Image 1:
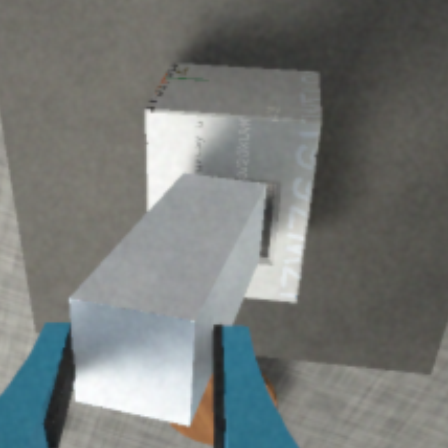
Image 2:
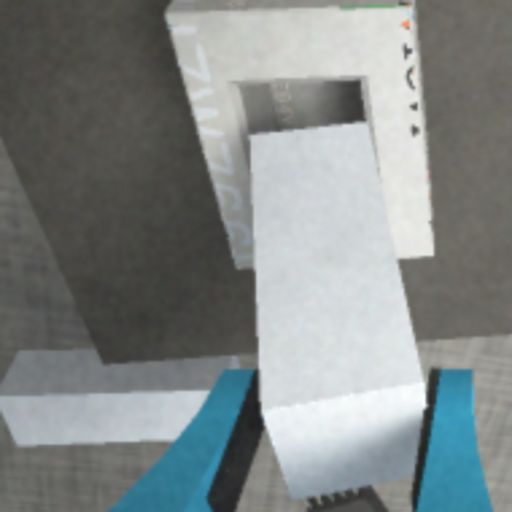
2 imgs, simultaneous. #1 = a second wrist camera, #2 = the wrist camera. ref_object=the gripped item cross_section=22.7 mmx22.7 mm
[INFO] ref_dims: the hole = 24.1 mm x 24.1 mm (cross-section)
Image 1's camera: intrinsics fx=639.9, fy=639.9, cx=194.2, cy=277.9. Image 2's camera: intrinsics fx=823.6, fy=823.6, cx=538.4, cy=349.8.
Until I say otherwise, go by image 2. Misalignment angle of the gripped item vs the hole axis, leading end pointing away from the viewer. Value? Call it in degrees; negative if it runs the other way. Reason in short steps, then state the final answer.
Leading end at (318, 176)
50 mm back along its center line: (341, 347)
If it were straight, that would be at (295, 326)
The difference has a component of 16.3 px away from the viewer
At about 4.68 px/mm, that's 16.3 / 4.68 = 3.5 mm
Its back end leans asin(3.5 / 50) = 4° that way, so its leading end points toward the viewer
So: -4
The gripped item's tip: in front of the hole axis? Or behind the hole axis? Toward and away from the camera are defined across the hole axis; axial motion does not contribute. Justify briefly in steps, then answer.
Image 2: leading end at (318, 176), hole at (309, 141)
Image 1: leading end at (221, 217), hole at (229, 221)
Let g be the gap along the axis, d the offset away from image 2's camera, and s the offset to the right in image 2
s ≈ 3.0 mm
In image 2 it looks 6.4 mm out along the axis: 0.46 g + 0.89 d - 0.02 s = 6.4
In image 1 it looks -0.6 mm out along the axis: 0.5 g - 0.85 d - 0.17 s = -0.6
Solving: g = 6.5 mm, d = 3.9 mm
So: behind
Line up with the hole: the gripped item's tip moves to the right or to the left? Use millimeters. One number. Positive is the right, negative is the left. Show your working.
Leading end at (318, 176), hole at (309, 141)
Gap along the axis ≈ 6.5 mm
Pushed straight in, it lands at (321, 161)
Its miss has a component of 15.0 px to the right
Scale that way ≈ 4.95 px/mm
Offset = 15.0 / 4.95 = 3.0 mm
So: -3.0
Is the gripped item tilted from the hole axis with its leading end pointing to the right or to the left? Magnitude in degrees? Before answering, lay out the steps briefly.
Leading end at (318, 176)
50 mm back along its center line: (341, 347)
If it were straight, that would be at (295, 326)
The difference has a component of 50.3 px to the right
At about 6.27 px/mm, that's 50.3 / 6.27 = 8.0 mm
Its back end leans asin(8.0 / 50) = 9° that way, so its leading end points to the left
So: left, 9°
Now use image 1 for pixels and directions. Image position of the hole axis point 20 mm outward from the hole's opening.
(222, 259)
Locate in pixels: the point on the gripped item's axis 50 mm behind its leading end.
(166, 307)
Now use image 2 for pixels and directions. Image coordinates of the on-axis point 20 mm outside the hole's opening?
(300, 189)
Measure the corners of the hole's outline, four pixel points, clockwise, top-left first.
(236, 88), (360, 83), (374, 189), (262, 195)
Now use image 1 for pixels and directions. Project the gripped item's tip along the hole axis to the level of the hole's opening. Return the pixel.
(224, 206)
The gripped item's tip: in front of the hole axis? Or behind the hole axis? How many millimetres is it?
in front, 4.4 mm
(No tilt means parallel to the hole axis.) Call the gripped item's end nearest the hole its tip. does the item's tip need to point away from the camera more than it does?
no
